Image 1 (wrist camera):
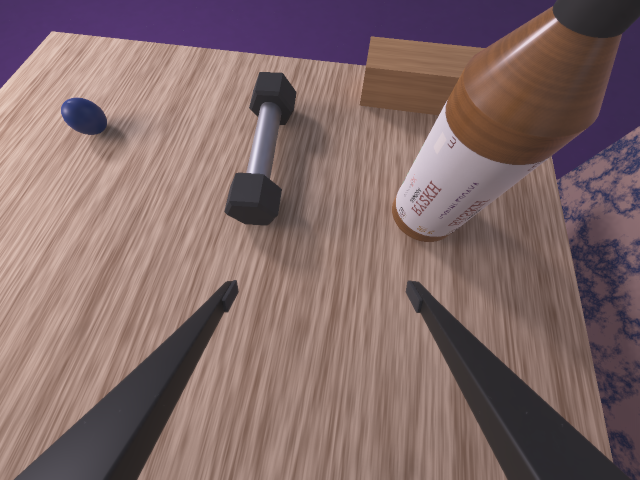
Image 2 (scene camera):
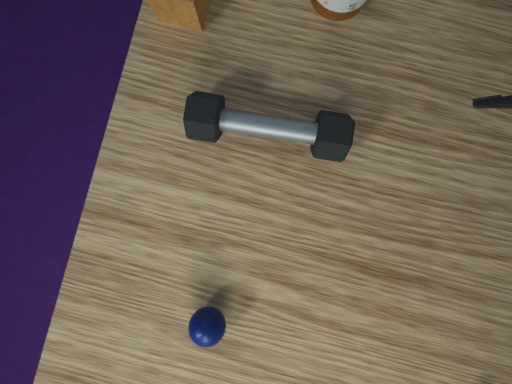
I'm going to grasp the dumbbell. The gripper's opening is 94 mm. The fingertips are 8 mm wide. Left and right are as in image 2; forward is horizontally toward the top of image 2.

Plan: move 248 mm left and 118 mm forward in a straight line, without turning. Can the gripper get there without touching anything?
No.
